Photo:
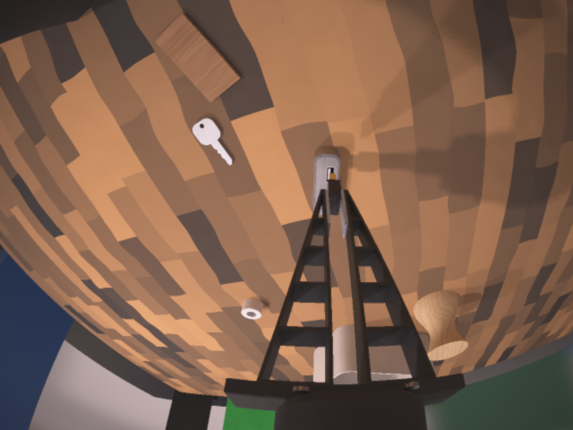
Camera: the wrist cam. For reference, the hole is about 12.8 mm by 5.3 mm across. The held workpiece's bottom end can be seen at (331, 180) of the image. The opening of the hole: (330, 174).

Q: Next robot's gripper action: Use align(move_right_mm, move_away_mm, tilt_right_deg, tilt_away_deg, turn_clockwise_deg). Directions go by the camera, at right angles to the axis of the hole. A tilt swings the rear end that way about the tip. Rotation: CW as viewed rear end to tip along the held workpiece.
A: align(-0.6, 3.5, 0, 0, 0)
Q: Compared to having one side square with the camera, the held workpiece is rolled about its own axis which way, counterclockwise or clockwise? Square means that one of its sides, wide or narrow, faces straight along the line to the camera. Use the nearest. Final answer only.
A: clockwise
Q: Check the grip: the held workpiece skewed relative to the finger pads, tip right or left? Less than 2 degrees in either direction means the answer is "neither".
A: neither
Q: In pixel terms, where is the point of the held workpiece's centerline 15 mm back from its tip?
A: (333, 192)
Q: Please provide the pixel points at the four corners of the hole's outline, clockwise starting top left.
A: (327, 167), (334, 167), (333, 181), (326, 181)
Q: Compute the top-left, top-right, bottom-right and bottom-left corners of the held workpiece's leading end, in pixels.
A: (329, 173), (335, 173), (334, 187), (328, 187)
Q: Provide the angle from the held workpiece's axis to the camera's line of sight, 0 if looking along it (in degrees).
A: 32.5
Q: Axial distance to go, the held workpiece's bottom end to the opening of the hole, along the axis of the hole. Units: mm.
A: 13.7 mm
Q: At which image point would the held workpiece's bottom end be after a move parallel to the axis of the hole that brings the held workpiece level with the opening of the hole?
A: (330, 170)
